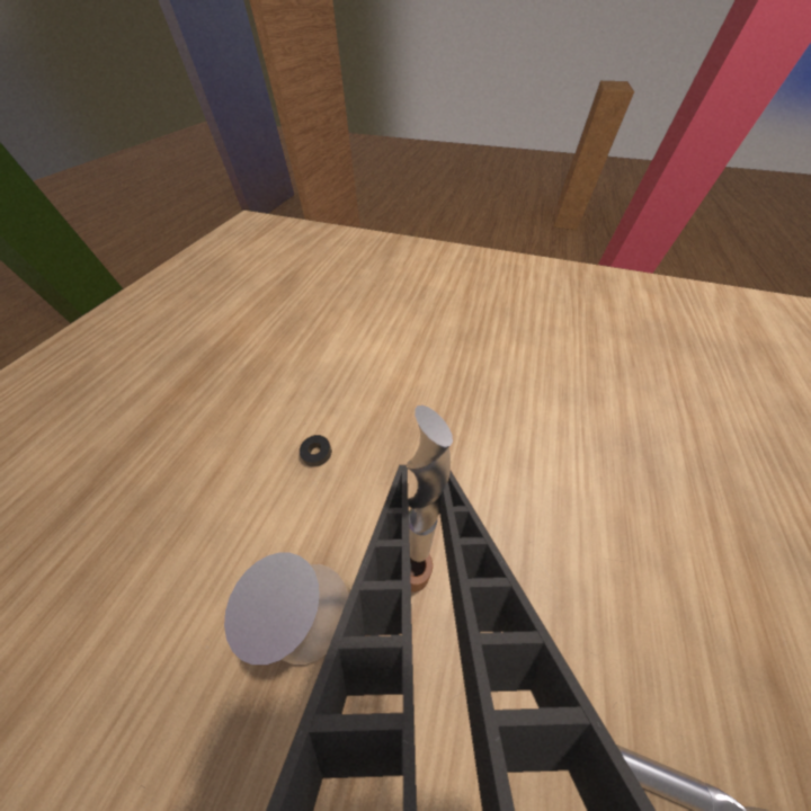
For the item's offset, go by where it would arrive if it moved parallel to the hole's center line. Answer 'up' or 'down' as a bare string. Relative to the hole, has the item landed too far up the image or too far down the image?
up
